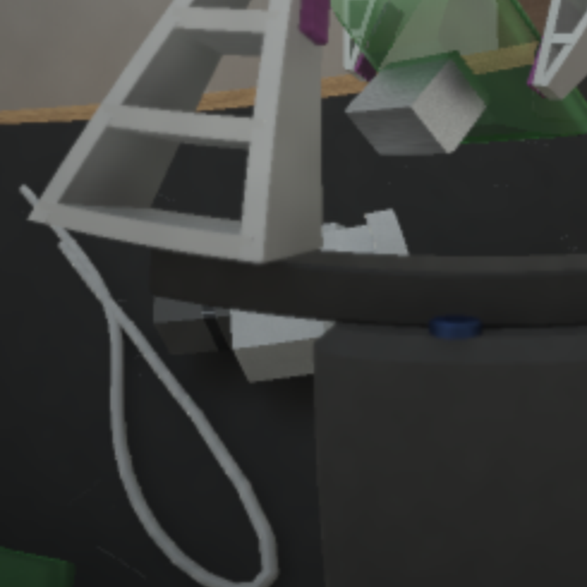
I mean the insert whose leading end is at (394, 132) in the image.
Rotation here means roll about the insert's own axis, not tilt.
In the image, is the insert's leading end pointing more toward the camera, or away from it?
toward
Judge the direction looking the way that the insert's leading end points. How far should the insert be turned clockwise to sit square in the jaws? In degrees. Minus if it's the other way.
-11.0
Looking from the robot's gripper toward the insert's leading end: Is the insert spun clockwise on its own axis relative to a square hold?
yes
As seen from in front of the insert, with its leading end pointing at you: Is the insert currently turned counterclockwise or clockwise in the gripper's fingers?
counterclockwise
